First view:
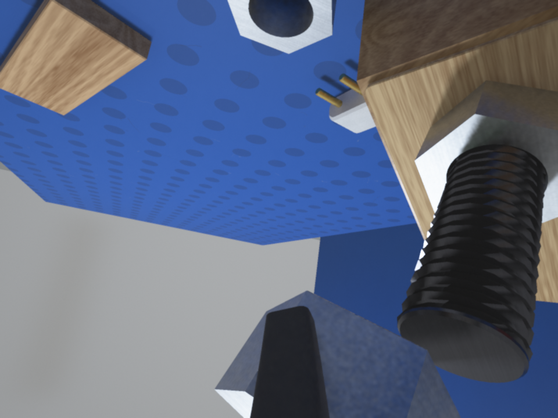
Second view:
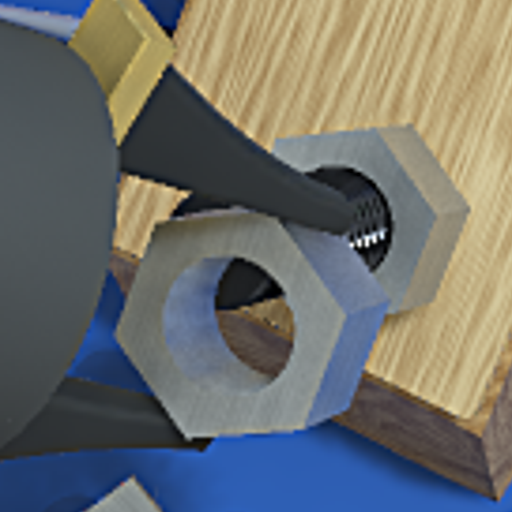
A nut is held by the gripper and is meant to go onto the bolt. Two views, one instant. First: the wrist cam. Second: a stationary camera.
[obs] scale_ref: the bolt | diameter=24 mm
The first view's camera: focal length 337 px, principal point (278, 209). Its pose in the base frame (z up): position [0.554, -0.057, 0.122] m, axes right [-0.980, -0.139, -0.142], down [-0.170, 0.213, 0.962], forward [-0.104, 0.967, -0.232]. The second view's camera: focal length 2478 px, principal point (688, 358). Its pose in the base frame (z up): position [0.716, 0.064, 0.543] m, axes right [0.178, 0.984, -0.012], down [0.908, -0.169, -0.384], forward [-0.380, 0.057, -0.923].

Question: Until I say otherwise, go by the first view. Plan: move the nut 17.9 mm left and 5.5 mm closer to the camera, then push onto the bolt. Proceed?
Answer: No. That move goes the wrong way. Move the nut 17.9 mm right and 5.5 mm closer to the camera. Then push it straight on.
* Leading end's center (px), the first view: (352, 357)
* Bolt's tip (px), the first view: (456, 349)
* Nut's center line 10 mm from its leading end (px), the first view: (332, 401)
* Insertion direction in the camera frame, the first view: [0.50, -0.66, 0.57]
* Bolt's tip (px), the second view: (217, 248)
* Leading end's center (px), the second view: (277, 309)
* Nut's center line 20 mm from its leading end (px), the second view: (229, 325)
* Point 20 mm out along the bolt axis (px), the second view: (166, 258)
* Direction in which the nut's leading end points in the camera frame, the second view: [0.26, -0.16, 0.95]
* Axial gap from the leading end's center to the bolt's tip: 8.5 mm
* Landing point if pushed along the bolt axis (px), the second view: (297, 304)
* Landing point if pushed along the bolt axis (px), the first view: (366, 324)
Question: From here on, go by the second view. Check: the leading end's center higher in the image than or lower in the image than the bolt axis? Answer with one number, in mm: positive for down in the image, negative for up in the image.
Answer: 13.4
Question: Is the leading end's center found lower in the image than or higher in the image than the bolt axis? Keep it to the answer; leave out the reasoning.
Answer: Lower
